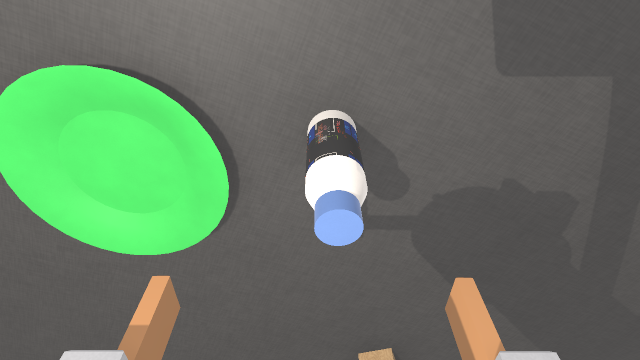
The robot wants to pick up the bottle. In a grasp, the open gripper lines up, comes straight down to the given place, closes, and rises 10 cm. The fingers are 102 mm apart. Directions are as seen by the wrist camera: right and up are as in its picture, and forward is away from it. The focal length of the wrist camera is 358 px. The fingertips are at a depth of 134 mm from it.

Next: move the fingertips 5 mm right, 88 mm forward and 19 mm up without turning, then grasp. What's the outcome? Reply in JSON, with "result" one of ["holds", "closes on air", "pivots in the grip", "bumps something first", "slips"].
{"result": "holds"}
